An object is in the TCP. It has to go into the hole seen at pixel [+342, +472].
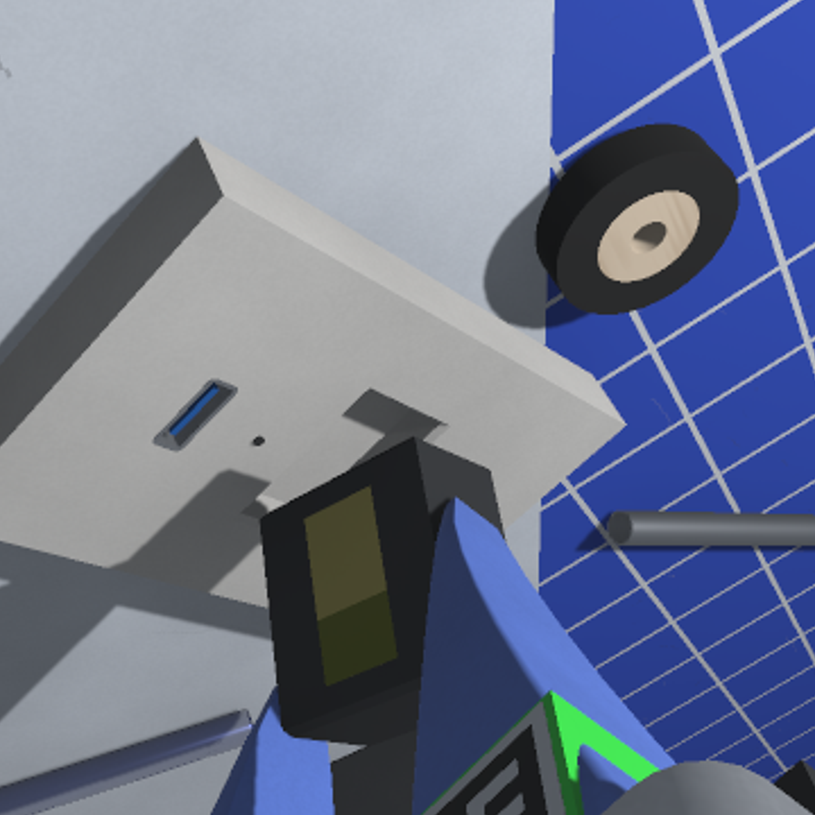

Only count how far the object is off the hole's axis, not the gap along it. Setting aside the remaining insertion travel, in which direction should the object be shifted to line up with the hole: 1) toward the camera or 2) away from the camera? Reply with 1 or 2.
2
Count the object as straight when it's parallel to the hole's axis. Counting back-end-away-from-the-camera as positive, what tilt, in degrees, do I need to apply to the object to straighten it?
-9 degrees
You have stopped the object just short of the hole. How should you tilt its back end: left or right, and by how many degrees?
Right, 14°
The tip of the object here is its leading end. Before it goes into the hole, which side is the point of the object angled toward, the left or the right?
It's angled toward the right.
